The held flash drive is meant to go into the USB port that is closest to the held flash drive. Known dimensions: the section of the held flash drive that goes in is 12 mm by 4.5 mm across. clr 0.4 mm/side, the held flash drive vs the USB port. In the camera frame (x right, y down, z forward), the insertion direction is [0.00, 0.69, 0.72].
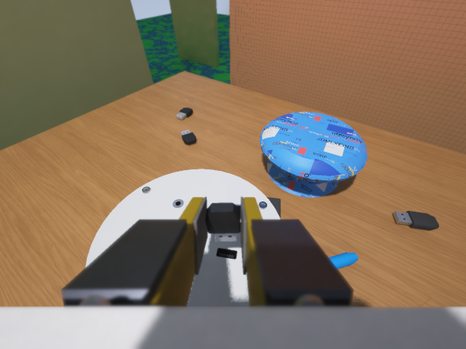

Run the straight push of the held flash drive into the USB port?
Not yet. Tilt the held flash drive's upper end 2° right and 3° to the near side, pivoting on its leading end. Twist it 9° clockwise, as seen from its upper end. Then slide it straight in.

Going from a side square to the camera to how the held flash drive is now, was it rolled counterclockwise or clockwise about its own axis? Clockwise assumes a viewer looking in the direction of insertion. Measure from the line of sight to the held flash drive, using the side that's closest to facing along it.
clockwise

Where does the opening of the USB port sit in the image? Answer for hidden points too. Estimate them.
(226, 253)

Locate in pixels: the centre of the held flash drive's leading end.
(226, 238)

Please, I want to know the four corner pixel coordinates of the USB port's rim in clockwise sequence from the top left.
(218, 248), (236, 251), (235, 259), (216, 255)

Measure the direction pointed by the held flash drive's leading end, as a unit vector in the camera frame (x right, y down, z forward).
[0.05, 0.72, 0.69]

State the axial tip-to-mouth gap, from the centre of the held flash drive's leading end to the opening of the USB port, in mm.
22 mm

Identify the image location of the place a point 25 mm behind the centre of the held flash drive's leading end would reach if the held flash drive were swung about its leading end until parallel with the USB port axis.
(224, 214)

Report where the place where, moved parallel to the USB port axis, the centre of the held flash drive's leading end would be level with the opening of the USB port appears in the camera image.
(226, 253)
